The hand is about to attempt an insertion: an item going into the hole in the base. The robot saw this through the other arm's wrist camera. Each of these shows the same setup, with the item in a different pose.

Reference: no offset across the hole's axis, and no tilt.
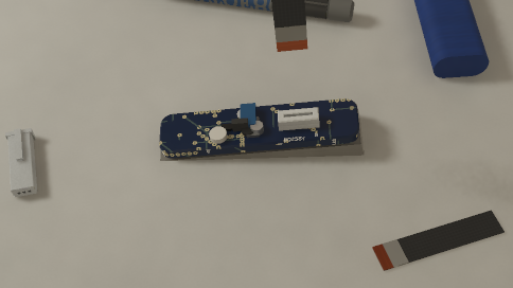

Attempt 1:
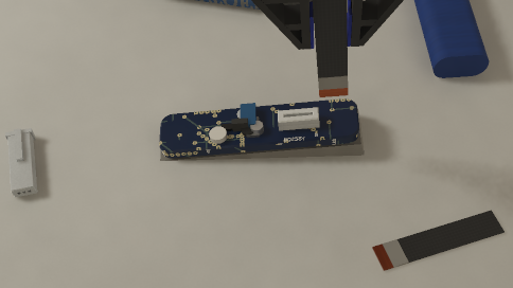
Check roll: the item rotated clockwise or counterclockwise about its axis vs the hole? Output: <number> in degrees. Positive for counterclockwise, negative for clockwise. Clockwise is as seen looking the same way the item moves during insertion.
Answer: -2
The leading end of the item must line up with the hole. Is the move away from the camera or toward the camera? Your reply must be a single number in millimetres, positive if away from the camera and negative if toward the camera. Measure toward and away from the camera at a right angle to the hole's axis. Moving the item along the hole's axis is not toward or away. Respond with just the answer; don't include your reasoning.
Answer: +2.8
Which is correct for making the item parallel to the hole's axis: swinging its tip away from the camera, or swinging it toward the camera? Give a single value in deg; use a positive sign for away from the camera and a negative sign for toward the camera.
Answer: -3
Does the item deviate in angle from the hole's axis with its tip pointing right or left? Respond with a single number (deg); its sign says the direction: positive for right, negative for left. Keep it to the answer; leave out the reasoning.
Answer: +1
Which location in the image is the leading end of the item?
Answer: (333, 95)

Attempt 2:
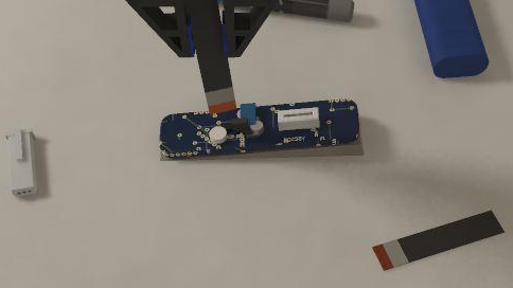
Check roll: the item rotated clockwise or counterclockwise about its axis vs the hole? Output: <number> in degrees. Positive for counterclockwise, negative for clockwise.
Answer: +12
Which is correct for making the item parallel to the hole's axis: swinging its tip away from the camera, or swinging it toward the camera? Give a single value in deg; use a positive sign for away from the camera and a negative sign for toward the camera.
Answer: +8
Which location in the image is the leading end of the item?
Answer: (223, 111)

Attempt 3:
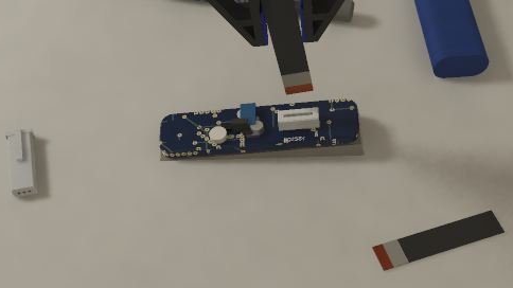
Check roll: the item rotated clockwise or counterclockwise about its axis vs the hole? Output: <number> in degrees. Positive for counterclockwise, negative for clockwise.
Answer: -2
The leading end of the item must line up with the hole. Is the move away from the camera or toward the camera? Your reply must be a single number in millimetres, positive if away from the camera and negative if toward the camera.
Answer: -4.3
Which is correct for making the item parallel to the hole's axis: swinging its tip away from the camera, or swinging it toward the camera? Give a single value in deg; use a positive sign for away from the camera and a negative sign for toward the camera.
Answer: 0
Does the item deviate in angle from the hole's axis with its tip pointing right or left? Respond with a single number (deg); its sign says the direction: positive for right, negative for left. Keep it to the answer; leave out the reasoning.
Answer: +7
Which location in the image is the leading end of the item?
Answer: (299, 92)

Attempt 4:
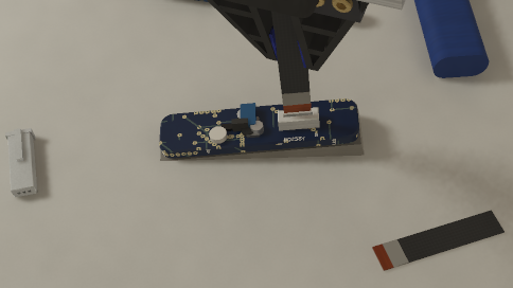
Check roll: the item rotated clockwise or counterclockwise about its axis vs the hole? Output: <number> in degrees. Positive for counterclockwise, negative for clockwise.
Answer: 0
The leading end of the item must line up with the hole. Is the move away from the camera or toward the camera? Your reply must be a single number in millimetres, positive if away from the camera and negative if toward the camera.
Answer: -0.1
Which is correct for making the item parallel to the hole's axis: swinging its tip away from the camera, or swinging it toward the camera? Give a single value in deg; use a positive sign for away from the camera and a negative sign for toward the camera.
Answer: 0
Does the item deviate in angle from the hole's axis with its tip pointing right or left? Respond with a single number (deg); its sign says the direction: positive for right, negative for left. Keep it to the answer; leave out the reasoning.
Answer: 0
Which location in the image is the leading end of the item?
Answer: (297, 111)

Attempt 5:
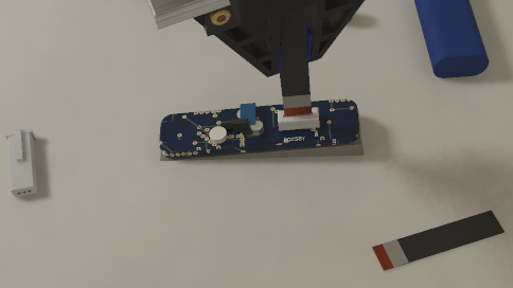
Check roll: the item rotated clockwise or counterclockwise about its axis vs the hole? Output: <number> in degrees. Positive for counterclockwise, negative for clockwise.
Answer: 0
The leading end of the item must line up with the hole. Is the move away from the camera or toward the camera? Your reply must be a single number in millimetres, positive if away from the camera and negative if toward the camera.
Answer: 0.0
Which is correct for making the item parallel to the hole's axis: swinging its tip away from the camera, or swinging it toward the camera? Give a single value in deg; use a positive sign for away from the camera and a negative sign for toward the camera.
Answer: 0
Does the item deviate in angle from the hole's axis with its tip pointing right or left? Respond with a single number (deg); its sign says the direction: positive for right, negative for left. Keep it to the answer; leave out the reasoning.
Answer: 0
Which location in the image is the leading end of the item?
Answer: (298, 113)

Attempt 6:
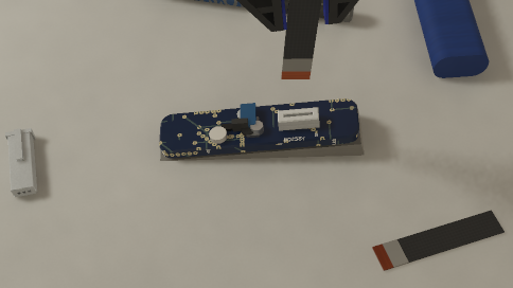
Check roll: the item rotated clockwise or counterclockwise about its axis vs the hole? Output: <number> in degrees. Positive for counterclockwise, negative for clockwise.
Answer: +3
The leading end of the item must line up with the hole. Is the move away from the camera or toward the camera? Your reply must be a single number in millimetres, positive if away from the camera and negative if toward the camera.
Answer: -2.3
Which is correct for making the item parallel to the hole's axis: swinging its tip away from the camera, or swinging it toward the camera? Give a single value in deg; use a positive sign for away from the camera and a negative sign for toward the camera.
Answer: -3
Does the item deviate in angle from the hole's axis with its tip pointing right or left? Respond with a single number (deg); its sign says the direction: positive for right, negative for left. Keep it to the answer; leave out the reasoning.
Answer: -9
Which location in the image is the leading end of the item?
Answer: (295, 78)
